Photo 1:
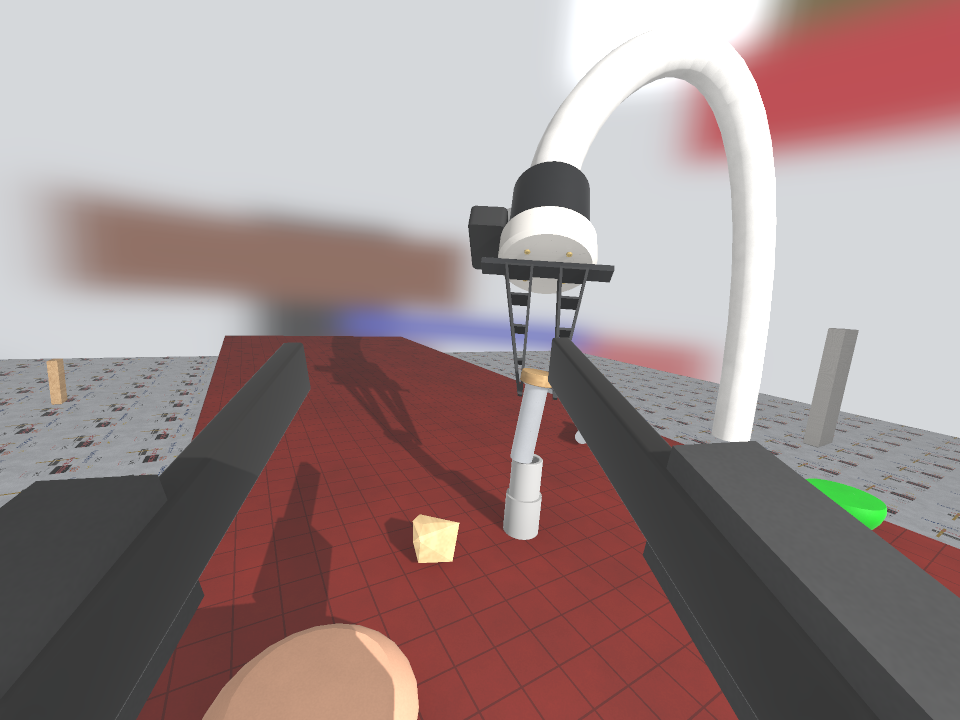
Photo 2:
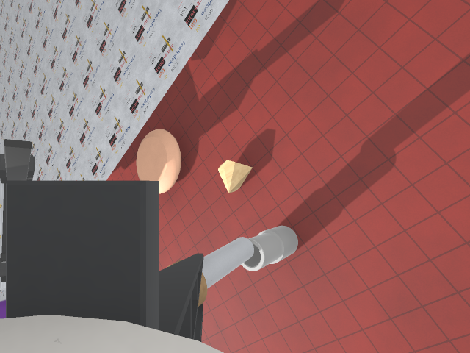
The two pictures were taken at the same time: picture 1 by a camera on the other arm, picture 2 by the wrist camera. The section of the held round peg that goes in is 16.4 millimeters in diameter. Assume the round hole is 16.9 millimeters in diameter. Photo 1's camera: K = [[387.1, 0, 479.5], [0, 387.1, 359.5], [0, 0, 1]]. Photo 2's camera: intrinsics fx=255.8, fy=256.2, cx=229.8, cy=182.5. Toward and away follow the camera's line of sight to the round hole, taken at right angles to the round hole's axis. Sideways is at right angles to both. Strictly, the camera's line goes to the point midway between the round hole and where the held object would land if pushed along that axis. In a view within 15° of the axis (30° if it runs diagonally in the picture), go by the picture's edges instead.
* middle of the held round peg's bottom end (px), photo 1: (521, 458)
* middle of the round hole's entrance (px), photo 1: (527, 458)
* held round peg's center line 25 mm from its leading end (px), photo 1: (528, 426)
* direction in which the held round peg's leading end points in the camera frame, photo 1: [-0.19, 0.97, 0.15]
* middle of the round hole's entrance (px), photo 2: (250, 255)
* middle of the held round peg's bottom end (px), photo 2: (244, 247)
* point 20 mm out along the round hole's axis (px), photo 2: (234, 262)
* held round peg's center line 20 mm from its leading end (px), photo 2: (228, 257)
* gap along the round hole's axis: 1 mm
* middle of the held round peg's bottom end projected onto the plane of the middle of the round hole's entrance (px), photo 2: (245, 247)
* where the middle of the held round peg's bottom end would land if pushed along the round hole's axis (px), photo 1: (520, 459)
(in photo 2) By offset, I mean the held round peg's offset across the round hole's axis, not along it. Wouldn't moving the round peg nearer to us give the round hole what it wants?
Yes
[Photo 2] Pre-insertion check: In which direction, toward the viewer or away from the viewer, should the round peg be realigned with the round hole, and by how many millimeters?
Toward the viewer, 2 mm
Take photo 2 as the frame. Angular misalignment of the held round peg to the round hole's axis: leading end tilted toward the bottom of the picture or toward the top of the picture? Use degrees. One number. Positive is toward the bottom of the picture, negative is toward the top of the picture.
-6
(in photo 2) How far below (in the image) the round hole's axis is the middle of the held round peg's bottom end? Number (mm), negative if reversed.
-6
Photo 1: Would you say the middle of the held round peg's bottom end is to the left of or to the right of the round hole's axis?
left
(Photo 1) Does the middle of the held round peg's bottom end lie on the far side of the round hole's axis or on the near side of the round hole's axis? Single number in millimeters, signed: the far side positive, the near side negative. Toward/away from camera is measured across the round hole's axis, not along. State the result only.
-5
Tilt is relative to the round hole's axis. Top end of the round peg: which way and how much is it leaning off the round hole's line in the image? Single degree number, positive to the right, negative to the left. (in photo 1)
6°
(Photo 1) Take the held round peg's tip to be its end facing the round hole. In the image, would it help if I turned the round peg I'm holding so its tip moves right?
Yes
